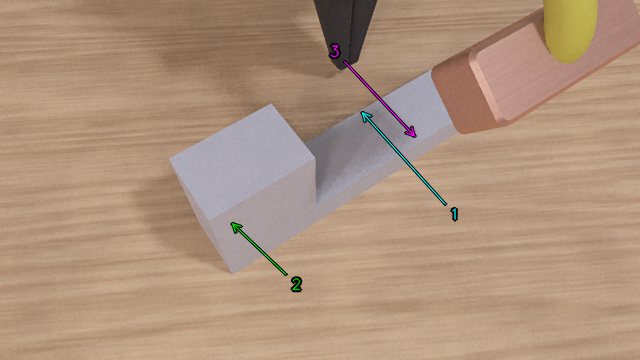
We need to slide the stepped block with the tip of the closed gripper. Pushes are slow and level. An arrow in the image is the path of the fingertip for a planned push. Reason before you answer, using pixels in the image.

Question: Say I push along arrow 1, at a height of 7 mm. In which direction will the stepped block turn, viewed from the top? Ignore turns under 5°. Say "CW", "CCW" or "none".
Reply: Center of mass: (311, 167)
Path: (445, 204) to (362, 112)
Looking along the push, its line passes 49 mm right of the center of mass.
Pushing on the right turns it counterclockwise.
Answer: CCW
